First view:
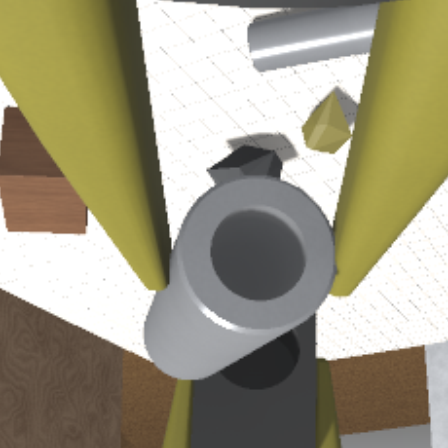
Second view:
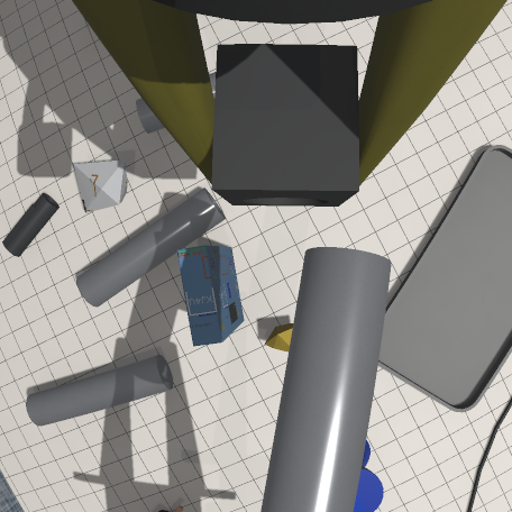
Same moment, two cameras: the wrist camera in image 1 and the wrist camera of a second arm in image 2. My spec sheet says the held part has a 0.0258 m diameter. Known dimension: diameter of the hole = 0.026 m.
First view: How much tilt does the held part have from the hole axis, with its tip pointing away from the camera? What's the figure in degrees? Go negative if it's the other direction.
13
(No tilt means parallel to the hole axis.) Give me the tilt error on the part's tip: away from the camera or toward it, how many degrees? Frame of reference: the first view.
Away from the camera, 13°
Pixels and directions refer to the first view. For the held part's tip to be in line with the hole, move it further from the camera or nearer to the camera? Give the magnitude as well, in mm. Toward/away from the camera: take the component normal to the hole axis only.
1.1 mm further
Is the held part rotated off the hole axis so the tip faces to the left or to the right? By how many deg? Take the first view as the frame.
8 deg left
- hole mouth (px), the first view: (256,347)
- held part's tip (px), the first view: (189,333)
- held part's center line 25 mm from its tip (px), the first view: (199,322)
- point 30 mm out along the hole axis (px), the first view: (258,310)
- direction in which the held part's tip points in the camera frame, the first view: [-0.15, 0.14, 0.98]
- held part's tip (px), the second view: (348,258)
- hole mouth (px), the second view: (285,201)
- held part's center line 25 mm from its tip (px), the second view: (335,342)
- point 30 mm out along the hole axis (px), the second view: (284,301)
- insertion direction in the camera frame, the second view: [0.01, -0.99, 0.11]
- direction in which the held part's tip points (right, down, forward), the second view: [0.16, -0.93, 0.32]
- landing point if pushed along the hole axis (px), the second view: (348,201)
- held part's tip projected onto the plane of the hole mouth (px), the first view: (192,352)
